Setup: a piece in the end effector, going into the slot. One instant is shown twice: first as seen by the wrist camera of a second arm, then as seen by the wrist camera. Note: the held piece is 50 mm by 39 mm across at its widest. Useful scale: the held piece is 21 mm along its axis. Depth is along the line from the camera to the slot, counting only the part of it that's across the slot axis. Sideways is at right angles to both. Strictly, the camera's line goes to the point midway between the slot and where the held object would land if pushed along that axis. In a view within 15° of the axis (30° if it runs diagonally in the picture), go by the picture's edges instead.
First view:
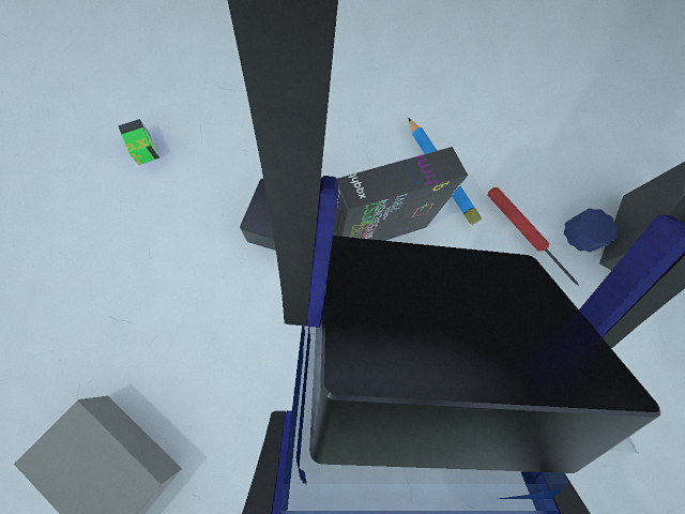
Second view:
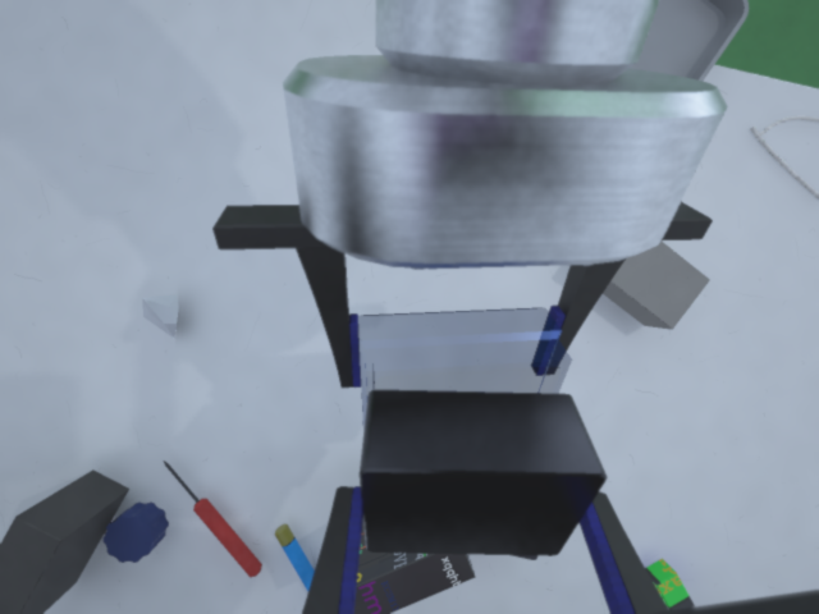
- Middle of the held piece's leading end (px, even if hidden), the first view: (425, 371)
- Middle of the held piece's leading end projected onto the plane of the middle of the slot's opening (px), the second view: (455, 412)
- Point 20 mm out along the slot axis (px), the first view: (419, 326)
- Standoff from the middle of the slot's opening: 8.7 mm
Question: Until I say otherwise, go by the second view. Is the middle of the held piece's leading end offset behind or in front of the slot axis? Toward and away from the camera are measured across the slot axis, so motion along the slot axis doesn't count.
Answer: In front
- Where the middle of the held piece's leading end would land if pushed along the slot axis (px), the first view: (419, 392)
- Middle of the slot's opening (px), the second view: (461, 419)
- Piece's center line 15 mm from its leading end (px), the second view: (468, 492)
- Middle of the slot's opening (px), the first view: (406, 380)
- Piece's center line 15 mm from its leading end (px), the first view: (447, 327)
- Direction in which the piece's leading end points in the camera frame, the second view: [0.01, -0.60, 0.80]
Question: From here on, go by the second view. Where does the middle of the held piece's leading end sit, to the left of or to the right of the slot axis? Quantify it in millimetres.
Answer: 1.4 mm left
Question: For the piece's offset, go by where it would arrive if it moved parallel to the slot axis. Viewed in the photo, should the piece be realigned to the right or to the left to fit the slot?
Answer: Right
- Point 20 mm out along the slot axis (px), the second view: (480, 483)
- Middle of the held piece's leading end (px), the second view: (462, 438)
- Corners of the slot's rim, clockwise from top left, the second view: (374, 377), (563, 365), (529, 452), (375, 465)
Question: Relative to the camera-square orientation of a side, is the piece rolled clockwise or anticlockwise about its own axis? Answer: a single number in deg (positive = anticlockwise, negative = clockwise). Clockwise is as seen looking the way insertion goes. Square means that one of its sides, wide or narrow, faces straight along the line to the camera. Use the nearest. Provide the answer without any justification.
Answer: -11
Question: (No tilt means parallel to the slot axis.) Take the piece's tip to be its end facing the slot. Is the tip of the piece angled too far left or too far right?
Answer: Too far right
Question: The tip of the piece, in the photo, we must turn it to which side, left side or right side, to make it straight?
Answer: left
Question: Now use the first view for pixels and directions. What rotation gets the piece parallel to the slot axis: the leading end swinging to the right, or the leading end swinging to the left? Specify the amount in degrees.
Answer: 7 degrees right
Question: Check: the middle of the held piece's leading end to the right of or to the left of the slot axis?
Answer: Right
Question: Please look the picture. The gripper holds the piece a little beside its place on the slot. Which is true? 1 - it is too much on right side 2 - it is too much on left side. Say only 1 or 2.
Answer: 1
